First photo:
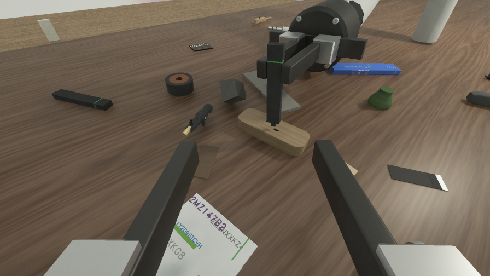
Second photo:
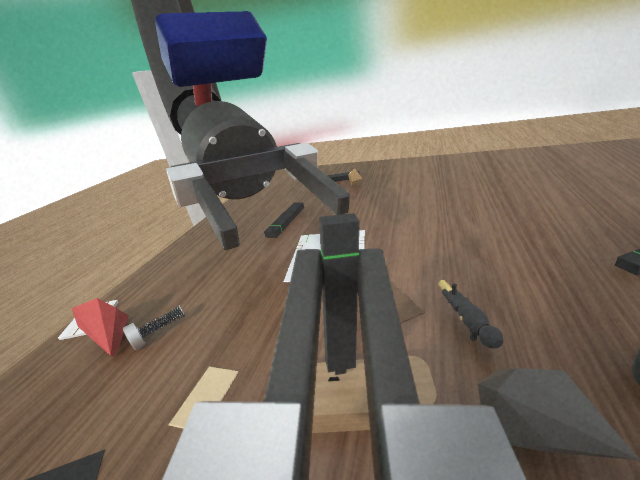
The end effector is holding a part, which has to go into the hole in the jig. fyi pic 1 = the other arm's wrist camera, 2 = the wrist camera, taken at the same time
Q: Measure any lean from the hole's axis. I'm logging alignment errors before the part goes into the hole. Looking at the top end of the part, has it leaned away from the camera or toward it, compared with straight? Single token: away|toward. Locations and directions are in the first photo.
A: away
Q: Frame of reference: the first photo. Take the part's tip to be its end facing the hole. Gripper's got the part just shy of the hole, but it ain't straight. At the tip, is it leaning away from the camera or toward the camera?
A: Toward
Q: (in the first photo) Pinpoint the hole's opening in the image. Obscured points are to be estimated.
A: x=276, y=130
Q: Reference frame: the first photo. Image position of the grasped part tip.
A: x=273, y=126
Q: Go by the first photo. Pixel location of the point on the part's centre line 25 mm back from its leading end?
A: x=274, y=101
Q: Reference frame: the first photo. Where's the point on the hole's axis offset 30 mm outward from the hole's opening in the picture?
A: x=281, y=102
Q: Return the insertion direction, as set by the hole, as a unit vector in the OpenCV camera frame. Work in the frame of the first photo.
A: [-0.05, 0.72, 0.69]
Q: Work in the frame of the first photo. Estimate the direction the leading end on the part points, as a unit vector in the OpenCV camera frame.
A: [0.06, 0.77, 0.64]
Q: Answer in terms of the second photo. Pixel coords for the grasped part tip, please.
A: x=340, y=372
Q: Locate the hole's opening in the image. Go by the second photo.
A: x=333, y=379
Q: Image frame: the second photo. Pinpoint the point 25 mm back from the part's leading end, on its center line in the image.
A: x=339, y=328
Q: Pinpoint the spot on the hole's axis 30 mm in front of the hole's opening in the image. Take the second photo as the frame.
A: x=322, y=326
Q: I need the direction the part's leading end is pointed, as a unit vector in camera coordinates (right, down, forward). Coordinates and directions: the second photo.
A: [0.03, 0.87, 0.49]
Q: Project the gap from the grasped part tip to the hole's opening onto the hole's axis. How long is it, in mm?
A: 3.3 mm
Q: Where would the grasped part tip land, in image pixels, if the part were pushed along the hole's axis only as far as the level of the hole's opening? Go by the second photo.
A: x=341, y=378
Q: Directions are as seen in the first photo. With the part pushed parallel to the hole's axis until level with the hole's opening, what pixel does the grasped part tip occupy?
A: x=272, y=128
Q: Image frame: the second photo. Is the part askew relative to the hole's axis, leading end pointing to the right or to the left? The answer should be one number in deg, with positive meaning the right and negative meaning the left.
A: -7
